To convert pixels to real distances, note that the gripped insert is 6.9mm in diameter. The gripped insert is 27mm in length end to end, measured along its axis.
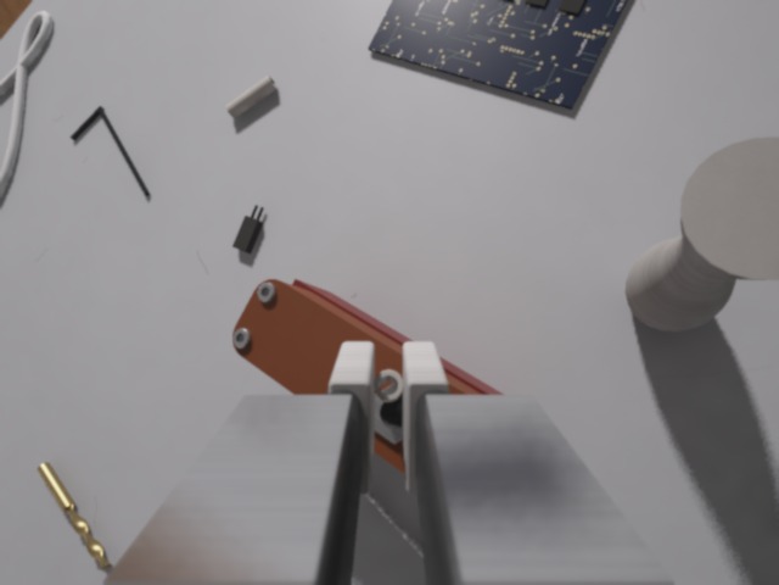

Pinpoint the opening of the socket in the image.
(394, 413)
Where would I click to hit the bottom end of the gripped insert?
(388, 389)
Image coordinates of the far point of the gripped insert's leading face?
(376, 391)
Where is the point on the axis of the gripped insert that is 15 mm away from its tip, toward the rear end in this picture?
(388, 387)
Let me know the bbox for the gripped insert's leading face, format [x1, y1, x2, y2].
[376, 377, 400, 402]
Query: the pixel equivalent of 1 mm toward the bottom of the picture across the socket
3.6
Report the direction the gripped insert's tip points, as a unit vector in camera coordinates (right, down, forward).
[0.00, 0.23, 0.97]
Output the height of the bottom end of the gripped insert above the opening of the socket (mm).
3.1
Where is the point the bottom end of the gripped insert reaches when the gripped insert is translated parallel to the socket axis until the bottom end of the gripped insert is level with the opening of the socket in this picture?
(392, 389)
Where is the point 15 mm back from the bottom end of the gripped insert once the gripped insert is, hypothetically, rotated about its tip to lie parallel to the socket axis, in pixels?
(368, 390)
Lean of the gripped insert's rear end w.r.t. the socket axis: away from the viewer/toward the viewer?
Toward
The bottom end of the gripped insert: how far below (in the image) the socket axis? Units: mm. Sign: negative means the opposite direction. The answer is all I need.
-6.6
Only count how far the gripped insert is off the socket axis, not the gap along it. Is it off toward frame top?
Yes
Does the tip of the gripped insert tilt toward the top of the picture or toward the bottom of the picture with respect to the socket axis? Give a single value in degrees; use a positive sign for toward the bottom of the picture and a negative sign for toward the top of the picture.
0.9
